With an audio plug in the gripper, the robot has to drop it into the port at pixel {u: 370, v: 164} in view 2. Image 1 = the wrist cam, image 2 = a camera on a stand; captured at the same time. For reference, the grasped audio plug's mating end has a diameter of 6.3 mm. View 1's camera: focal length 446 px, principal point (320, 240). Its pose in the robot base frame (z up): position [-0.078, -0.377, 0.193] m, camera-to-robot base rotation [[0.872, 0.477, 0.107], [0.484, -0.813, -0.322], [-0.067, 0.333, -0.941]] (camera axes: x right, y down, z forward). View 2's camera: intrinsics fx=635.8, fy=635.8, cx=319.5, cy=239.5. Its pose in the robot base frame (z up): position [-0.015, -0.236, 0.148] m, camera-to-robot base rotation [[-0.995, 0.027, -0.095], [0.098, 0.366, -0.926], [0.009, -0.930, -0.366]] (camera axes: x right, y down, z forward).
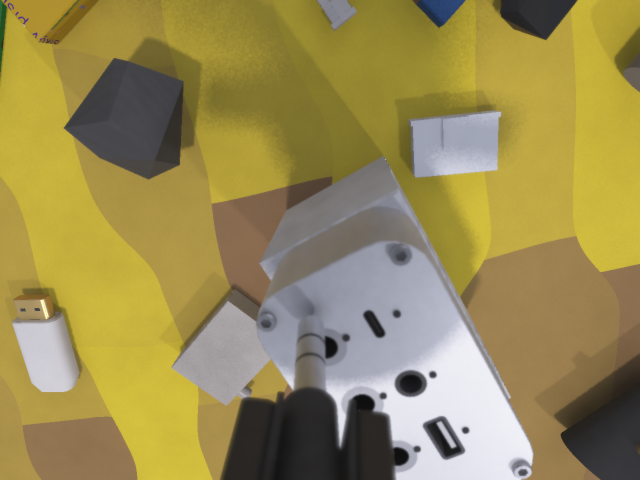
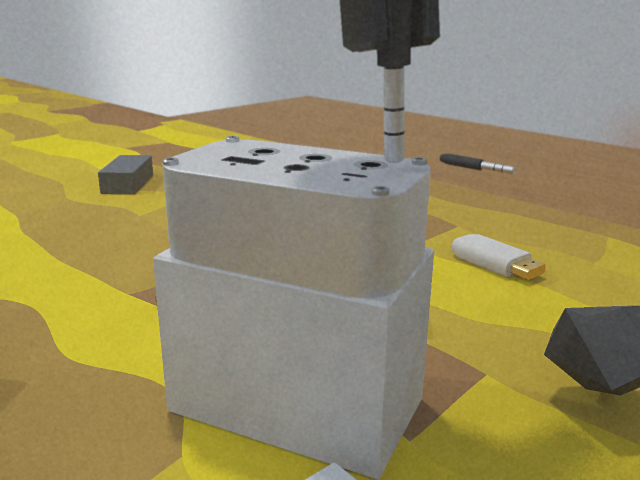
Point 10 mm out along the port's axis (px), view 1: (322, 371)
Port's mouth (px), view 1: (324, 347)
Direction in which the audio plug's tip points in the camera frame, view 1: [-0.01, -0.33, 0.94]
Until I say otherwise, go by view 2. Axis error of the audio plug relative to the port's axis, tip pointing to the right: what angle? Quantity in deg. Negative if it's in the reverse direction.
3
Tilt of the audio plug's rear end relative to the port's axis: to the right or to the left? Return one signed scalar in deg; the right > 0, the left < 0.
-3
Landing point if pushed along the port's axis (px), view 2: (394, 168)
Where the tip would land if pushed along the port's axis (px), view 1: (311, 320)
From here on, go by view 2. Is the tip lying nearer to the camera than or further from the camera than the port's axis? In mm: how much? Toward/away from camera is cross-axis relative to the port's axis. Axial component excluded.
3.8 mm nearer
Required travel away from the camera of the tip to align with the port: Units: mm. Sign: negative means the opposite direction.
3.8
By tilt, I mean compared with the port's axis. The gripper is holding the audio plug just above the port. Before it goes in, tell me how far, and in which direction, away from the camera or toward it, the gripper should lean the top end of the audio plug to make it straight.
3 degrees, away from the camera
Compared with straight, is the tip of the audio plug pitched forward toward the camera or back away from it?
The tip is pitched back away from the camera.
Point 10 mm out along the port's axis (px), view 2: (371, 134)
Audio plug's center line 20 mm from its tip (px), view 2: (394, 98)
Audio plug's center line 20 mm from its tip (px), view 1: (310, 375)
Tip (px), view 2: (394, 161)
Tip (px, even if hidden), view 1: (311, 324)
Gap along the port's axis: 2.4 mm
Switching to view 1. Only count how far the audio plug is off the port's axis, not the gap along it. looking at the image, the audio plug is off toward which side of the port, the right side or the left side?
the left side
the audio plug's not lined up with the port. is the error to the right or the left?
to the left
